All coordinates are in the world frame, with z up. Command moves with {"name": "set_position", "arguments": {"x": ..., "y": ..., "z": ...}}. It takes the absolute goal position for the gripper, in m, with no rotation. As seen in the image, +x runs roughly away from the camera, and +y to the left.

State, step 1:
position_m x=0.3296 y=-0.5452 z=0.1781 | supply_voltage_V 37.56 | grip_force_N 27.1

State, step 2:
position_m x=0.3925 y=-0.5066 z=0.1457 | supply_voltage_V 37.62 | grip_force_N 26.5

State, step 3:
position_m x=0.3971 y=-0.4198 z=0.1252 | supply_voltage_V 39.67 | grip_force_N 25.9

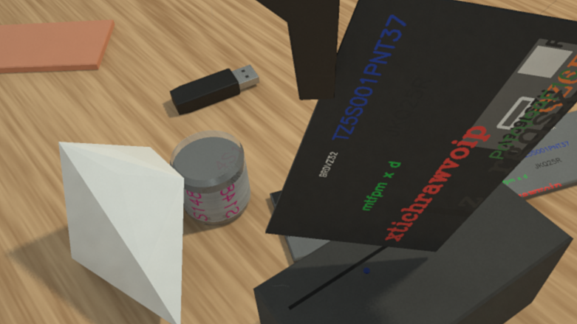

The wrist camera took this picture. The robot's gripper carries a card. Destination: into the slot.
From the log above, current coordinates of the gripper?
x=0.3971 y=-0.4198 z=0.1252
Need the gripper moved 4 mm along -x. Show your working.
Now at x=0.3971 y=-0.4198 z=0.1252
Move by x=-0.0040 y=0.0000 z=0.0000
x: 0.3971 - 0.0040 = 0.3931
y: -0.4198 + 0.0000 = -0.4198
z: 0.1252 + 0.0000 = 0.1252
Final answer: {"name": "set_position", "arguments": {"x": 0.3931, "y": -0.4198, "z": 0.1252}}
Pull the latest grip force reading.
25.9 N
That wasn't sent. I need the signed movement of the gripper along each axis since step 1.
x=0.0675 y=0.1254 z=-0.0529
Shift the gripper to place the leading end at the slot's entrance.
{"name": "set_position", "arguments": {"x": 0.3959, "y": -0.4225, "z": 0.1145}}
